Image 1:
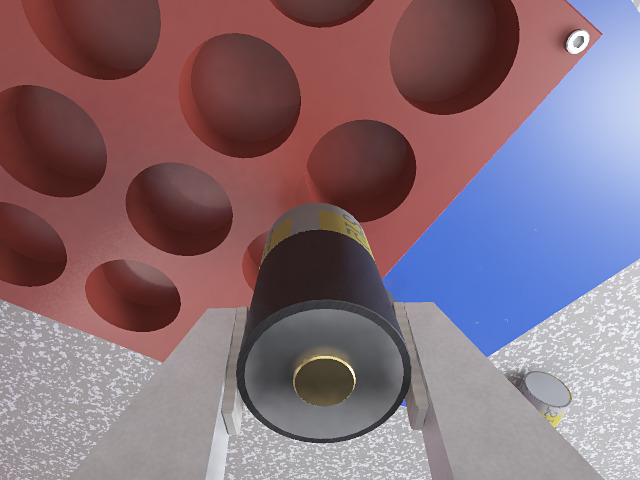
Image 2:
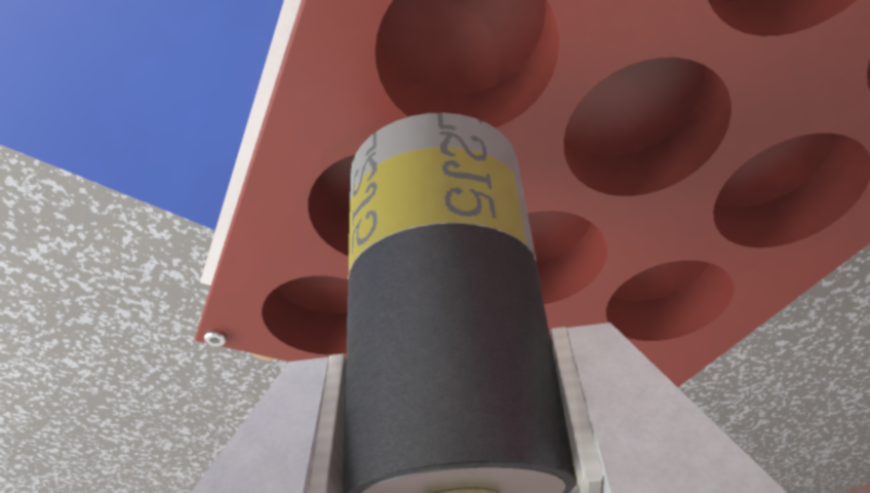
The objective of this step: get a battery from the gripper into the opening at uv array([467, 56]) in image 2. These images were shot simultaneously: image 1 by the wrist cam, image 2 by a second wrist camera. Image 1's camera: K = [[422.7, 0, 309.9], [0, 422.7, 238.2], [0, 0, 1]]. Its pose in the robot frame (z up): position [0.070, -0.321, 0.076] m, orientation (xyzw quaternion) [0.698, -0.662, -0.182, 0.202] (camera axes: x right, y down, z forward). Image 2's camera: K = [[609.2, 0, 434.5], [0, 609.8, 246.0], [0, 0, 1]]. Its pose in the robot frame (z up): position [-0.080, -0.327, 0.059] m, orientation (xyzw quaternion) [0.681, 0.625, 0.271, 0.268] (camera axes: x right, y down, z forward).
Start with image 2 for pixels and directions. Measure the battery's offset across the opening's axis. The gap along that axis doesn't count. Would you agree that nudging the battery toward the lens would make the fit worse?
No
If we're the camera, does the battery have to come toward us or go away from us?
toward us
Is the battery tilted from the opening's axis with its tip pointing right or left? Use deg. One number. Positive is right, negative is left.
0
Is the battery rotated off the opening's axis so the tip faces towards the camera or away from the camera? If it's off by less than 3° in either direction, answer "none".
Towards
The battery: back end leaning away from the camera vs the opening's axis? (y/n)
Yes
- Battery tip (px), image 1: x=316, y=251
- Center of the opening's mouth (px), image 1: x=290, y=268
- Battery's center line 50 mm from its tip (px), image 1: x=322, y=343
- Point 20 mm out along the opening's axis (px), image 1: x=289, y=303
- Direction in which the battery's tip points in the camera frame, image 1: [-0.01, -0.36, 0.93]
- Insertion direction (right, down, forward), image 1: [-0.01, -0.52, 0.85]
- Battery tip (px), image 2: x=434, y=174
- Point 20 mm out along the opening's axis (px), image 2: x=475, y=112
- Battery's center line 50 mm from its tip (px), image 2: x=454, y=421
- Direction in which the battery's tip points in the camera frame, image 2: [-0.06, -0.82, 0.57]
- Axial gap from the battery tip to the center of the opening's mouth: 14.1 mm
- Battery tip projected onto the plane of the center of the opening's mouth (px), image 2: x=432, y=133
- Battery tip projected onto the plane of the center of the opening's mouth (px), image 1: x=315, y=229
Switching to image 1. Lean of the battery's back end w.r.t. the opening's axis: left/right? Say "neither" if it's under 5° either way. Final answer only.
neither
